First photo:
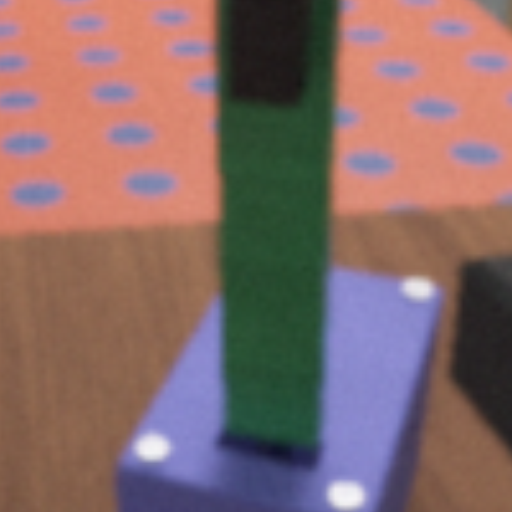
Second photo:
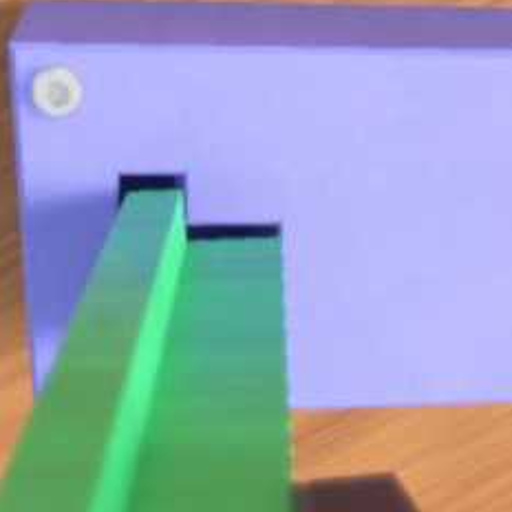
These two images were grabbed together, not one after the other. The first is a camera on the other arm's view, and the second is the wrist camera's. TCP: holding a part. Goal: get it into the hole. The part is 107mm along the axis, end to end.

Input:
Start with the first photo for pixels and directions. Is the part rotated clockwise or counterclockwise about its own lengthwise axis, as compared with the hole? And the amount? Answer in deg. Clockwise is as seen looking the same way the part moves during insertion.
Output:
counterclockwise, 4°

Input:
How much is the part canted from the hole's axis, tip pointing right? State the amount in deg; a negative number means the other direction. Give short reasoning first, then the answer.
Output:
Tip at [279, 409]
50 mm back along its center line: [283, 204]
If it were straight, that would be at [295, 189]
The difference has a component of 10.9 px left
At about 5.71 px/mm, that's 10.9 / 5.71 = 1.9 mm
Its tail end leans asin(1.9 / 50) = 2° that way, so its tip points right
Answer: 2

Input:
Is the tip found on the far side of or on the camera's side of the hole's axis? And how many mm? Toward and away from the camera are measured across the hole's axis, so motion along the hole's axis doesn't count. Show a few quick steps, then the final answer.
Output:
The first photo: tip at [279, 409], hole at [277, 426]
The second photo: tip at [209, 260], hole at [200, 253]
Let g be the gap along the axis, d the offset away from the first photo's camera, and s the offset to the right in the first photo
s ≈ 0.2 mm
In the first photo it looks 3.2 mm out along the axis: 0.78 g + 0.63 d = 3.2
In the second photo it looks 1.0 mm across the axis (right is positive): 1.0 d = 1.0
Solving: g = 3.3 mm, d = 1.0 mm
Answer: far side, 1.0 mm

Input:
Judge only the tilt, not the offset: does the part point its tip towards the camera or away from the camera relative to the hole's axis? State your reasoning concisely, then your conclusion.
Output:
Tip at [279, 409]
50 mm back along its center line: [283, 204]
If it were straight, that would be at [295, 189]
The difference has a component of 14.5 px towards the camera
At about 2.69 px/mm, that's 14.5 / 2.69 = 5.4 mm
Its tail end leans asin(5.4 / 50) = 6° that way, so its tip points away from the camera
Answer: away

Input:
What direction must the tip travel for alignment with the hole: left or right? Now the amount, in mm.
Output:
left, 0.2 mm
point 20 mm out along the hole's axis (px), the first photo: [283, 344]
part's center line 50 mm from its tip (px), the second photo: [188, 403]
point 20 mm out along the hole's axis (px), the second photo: [211, 300]
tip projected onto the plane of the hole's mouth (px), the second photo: [207, 253]
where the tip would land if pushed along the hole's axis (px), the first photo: [279, 423]

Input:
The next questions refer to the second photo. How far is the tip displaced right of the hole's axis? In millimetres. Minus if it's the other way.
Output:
1.0

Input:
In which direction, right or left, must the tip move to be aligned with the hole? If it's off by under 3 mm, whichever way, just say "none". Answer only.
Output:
none

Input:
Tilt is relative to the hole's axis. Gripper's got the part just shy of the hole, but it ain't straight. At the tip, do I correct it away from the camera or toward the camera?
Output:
Toward

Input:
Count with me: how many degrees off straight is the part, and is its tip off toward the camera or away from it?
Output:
2 degrees, away from the camera.
